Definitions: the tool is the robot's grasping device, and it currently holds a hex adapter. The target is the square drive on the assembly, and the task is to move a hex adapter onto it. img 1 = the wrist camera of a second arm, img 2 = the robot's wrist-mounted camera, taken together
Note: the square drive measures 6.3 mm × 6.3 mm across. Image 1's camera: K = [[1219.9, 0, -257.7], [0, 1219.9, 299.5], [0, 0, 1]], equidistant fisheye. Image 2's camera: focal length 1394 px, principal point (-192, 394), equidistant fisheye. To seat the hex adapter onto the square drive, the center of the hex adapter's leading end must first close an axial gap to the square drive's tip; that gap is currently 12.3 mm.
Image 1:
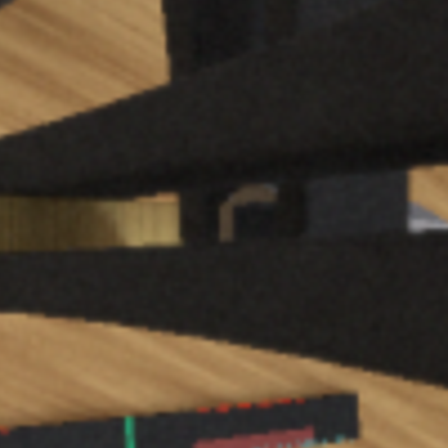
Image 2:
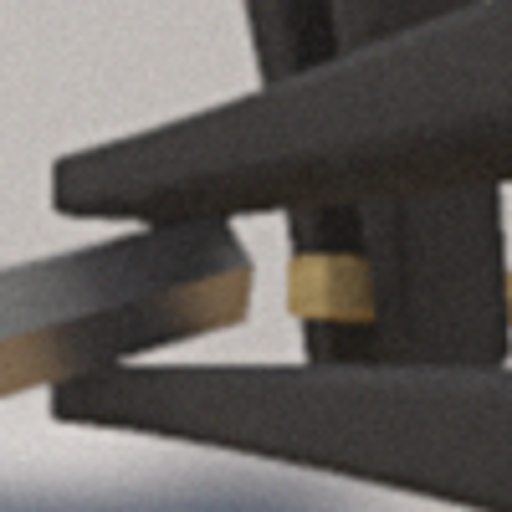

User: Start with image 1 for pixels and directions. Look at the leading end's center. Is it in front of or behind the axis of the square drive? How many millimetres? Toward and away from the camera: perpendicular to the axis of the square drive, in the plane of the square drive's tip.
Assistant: in front, 1 mm
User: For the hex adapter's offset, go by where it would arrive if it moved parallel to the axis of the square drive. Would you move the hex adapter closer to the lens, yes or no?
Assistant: No
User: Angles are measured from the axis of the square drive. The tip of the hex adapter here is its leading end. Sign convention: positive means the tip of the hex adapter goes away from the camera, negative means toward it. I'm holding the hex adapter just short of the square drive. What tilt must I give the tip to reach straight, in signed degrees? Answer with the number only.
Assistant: 16
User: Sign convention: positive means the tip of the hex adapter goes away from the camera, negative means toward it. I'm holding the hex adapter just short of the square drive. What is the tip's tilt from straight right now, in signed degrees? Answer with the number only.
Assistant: -16
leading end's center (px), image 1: (254, 229)
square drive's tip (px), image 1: (165, 230)
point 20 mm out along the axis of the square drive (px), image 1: (295, 234)
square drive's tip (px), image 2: (306, 286)
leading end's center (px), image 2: (218, 268)
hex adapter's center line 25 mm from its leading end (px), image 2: (12, 327)
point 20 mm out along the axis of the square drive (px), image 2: (156, 276)
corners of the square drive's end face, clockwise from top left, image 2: (287, 258), (325, 254), (325, 314), (287, 316)
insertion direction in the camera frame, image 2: [0.93, 0.01, 0.36]
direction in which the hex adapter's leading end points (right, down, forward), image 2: [0.91, -0.26, 0.32]
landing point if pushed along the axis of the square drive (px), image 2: (307, 274)
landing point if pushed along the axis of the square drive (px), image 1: (171, 227)
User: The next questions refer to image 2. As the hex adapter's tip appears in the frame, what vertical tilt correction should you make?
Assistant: Tip tilted down
